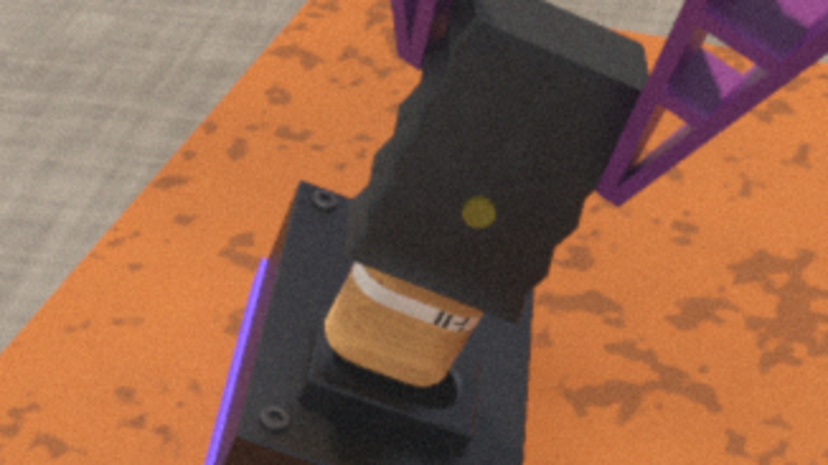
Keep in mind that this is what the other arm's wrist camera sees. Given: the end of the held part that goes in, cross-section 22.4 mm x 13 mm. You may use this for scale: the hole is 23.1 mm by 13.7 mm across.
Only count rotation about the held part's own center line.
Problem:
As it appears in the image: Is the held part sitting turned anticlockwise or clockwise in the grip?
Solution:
Anticlockwise
